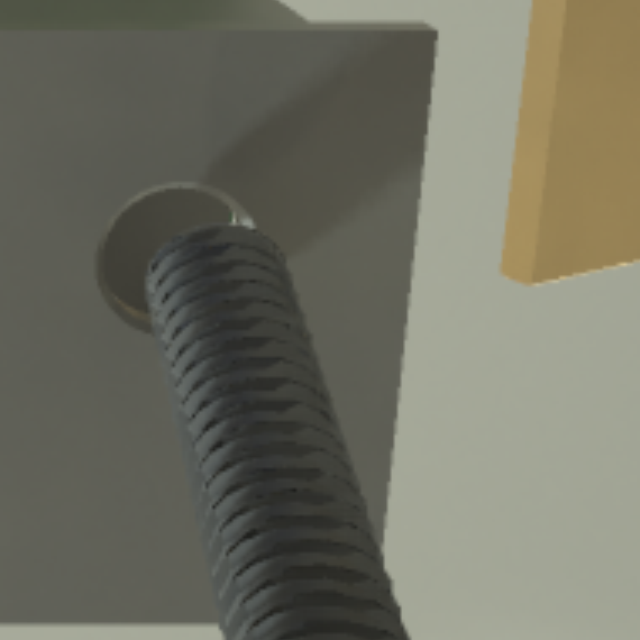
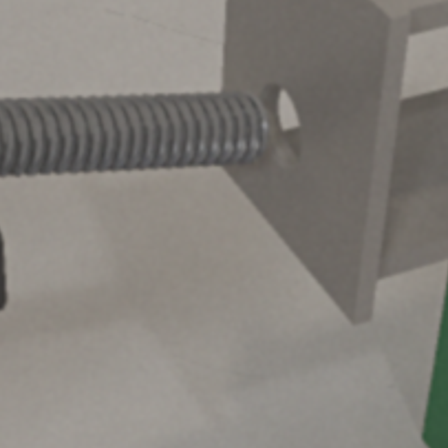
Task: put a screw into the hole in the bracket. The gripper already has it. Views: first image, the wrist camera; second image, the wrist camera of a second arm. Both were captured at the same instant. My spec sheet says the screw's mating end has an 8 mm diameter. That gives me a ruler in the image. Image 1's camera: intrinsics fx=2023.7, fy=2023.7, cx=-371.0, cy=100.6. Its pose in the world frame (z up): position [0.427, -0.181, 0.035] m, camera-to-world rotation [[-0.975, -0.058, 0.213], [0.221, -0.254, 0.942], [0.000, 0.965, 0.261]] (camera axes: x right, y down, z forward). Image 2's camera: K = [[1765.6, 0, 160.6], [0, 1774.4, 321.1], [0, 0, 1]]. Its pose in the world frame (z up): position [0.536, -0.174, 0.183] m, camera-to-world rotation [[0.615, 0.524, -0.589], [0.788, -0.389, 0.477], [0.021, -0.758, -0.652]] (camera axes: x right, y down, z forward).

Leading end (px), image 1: (214, 275)
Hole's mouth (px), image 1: (177, 260)
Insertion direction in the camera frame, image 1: [0.00, -0.26, 0.97]
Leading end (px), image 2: (249, 127)
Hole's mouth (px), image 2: (279, 126)
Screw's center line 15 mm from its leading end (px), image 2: (132, 132)
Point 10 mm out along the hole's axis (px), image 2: (196, 147)
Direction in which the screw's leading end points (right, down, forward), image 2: [0.82, -0.09, 0.56]
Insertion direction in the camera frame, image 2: [0.90, -0.26, 0.34]
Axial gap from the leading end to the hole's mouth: 3.0 mm
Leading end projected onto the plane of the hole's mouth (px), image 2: (274, 121)
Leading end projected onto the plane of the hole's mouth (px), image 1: (199, 257)
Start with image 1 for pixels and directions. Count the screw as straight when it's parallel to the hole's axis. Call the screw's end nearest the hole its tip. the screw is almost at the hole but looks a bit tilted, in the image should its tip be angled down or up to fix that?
its tip should be angled down.
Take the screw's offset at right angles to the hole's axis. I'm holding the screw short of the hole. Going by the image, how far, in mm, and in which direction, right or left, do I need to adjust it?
1.3 mm, left
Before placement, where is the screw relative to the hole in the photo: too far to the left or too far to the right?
It's too far to the right.
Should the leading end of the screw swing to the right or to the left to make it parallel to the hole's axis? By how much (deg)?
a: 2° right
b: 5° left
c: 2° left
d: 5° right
b
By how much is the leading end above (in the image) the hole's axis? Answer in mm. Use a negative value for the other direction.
+0.2
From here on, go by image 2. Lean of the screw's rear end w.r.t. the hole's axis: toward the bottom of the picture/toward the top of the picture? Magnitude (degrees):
9° up
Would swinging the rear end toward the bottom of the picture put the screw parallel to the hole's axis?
Yes
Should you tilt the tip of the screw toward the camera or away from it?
toward
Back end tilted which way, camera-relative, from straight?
Toward the camera.
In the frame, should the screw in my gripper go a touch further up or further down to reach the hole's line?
down
